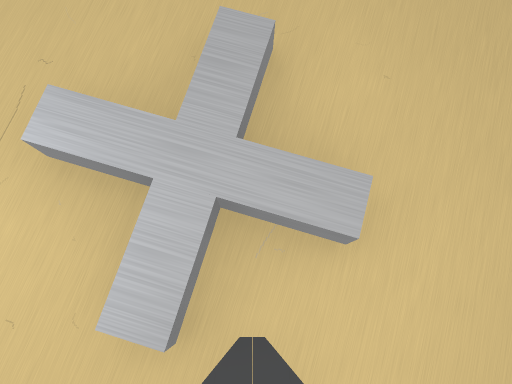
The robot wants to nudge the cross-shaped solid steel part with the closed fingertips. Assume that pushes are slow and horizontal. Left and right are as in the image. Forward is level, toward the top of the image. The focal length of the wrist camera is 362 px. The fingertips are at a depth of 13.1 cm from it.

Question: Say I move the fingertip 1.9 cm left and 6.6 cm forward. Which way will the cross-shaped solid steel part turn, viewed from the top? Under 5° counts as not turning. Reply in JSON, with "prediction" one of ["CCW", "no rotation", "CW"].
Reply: {"prediction": "no rotation"}

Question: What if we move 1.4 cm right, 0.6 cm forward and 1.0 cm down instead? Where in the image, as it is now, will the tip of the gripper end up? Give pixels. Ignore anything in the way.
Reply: [288, 332]

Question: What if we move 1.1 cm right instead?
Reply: [281, 352]

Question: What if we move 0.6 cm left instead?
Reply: [234, 352]

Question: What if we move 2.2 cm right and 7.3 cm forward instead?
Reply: [305, 163]
